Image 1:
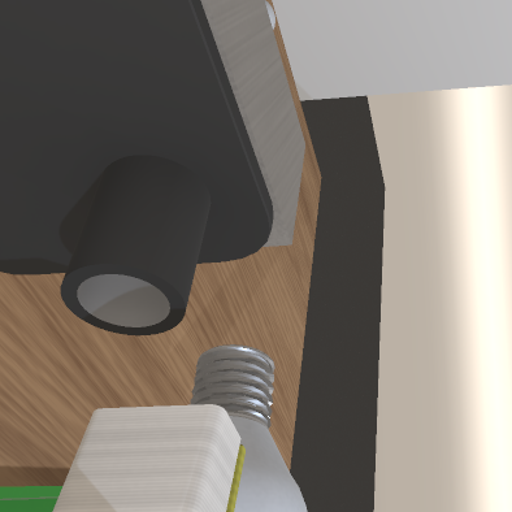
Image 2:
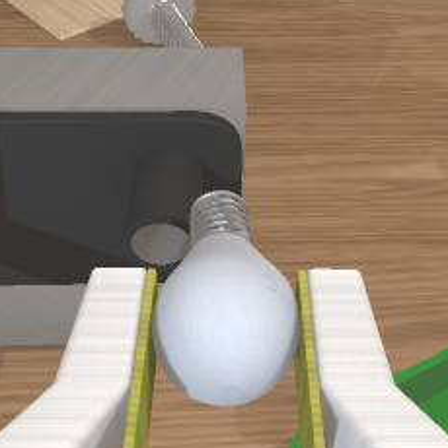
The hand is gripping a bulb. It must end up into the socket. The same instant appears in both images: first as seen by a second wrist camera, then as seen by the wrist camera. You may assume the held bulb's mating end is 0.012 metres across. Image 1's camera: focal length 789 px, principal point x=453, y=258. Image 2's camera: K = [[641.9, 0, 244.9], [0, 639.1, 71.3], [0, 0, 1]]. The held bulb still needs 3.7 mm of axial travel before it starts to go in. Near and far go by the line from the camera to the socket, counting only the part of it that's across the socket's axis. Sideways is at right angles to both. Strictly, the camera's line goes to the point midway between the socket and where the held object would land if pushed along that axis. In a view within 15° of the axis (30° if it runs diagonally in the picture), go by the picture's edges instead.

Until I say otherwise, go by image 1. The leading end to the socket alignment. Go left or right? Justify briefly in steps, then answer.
Leading end at x=236, y=363, socket at x=124, y=301
Gap along the axis ≈ 3.7 mm
Pushed straight in, it lands at x=240, y=343
Its miss has a component of 122.3 px right
Scale that way ≈ 6.9 px/mm
Offset = 122.3 / 6.9 = 17.7 mm
So: left
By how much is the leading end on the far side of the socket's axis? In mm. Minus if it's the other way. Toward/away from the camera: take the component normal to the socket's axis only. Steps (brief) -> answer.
Image 1: leading end at x=236, y=363, socket at x=124, y=301
Image 2: leading end at x=219, y=211, socket at x=161, y=244
Let g be the gap along the axis, d the offset away from image 1's camera, and s the offset to the right in image 1
s ≈ 17.7 mm
In image 1 it looks 5.2 mm out along the axis: 0.82 g + 0.56 d - 0.05 s = 5.2
In image 2 it looks 10.9 mm across the axis (right is positive): 0.94 d + 0.33 s = 10.9
Solving: g = 3.7 mm, d = 5.4 mm
So: 5.4
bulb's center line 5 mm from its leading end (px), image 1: x=233, y=392
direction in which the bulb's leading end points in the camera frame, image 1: [-0.07, -0.79, 0.62]
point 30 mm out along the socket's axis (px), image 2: x=149, y=374
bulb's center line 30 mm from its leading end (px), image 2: x=227, y=341
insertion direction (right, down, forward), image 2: [-0.04, -0.55, 0.84]
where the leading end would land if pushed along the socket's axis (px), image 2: x=218, y=198
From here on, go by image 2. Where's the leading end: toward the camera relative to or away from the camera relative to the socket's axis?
toward
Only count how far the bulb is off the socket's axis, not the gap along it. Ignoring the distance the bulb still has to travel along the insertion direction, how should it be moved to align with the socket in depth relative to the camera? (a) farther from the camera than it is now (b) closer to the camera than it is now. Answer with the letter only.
a
